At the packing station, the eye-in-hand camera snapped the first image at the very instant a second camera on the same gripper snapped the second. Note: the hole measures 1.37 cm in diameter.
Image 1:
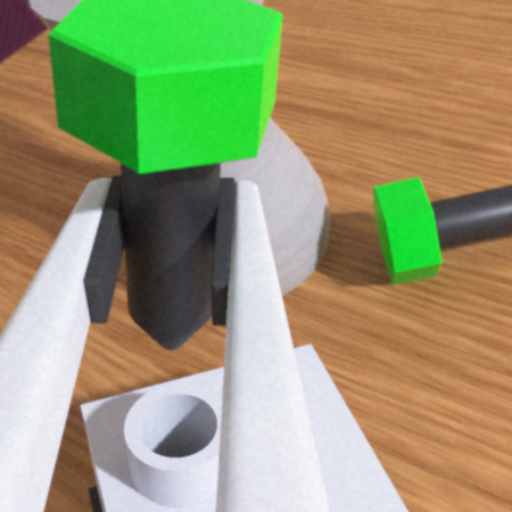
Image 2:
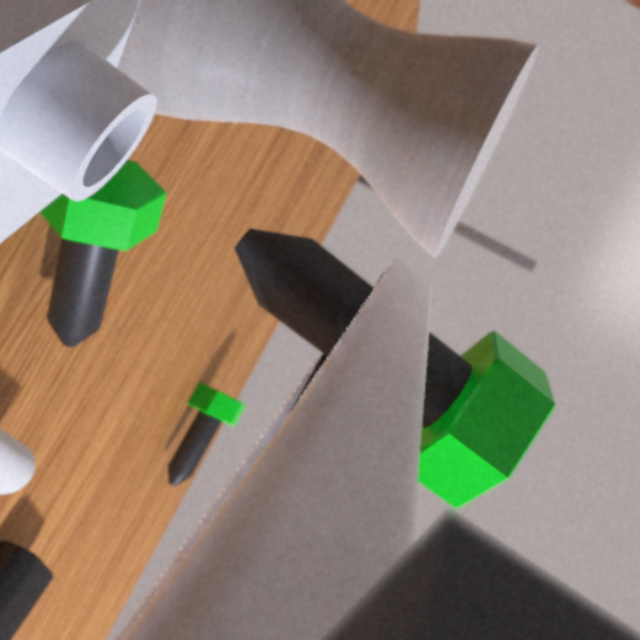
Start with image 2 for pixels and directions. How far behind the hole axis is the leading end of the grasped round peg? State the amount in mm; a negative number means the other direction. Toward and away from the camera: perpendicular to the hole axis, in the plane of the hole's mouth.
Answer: 0

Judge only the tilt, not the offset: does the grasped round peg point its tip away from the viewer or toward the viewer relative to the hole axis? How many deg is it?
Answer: toward, 2 deg

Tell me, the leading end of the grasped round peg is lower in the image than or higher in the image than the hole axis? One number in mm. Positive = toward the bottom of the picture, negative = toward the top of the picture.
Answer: 0

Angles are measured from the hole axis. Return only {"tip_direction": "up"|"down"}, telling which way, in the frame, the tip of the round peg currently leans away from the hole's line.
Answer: {"tip_direction": "up"}

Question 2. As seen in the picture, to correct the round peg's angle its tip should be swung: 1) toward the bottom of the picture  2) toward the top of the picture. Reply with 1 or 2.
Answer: 1
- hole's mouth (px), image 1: x=178, y=424
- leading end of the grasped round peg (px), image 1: x=171, y=341
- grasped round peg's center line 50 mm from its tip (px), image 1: x=170, y=35
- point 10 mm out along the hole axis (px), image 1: x=174, y=386
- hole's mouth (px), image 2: x=115, y=148
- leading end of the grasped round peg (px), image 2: x=242, y=238
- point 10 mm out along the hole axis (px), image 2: x=178, y=192
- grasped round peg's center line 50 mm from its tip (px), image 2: x=495, y=433
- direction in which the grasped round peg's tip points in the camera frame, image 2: [-0.74, -0.60, -0.31]
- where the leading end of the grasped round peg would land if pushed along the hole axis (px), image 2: x=115, y=148
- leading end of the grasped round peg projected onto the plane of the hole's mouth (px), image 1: x=178, y=424
